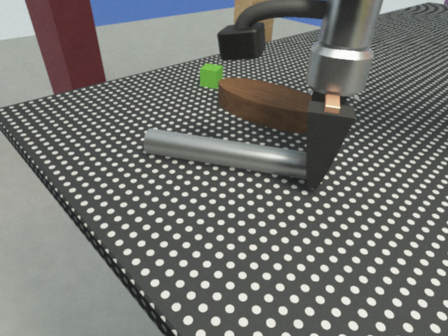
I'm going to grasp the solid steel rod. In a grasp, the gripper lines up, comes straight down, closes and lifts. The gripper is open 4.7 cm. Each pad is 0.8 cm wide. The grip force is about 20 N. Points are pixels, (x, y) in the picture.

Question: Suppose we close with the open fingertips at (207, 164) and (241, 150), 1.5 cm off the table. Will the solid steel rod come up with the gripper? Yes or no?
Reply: No
